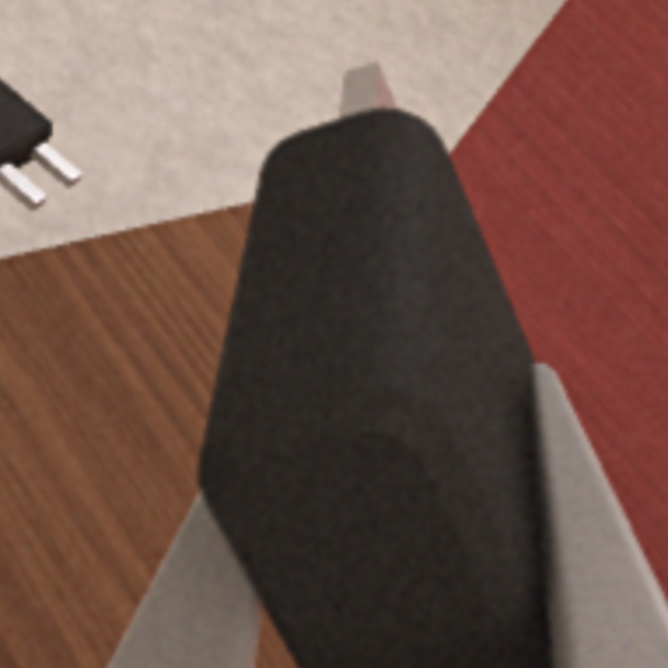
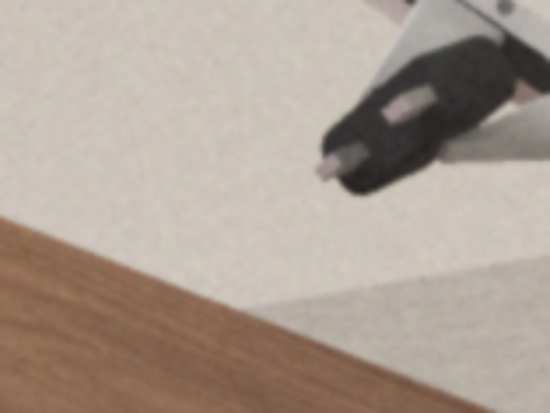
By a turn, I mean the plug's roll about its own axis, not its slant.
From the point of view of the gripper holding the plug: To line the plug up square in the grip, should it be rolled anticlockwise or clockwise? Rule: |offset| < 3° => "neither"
Clockwise

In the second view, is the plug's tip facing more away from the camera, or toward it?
Toward

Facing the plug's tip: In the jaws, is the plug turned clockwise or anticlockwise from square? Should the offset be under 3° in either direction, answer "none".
Clockwise
